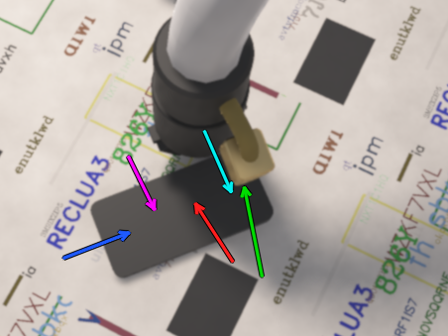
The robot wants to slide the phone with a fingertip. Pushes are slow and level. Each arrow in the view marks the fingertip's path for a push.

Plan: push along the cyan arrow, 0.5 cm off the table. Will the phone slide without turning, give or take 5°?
No.
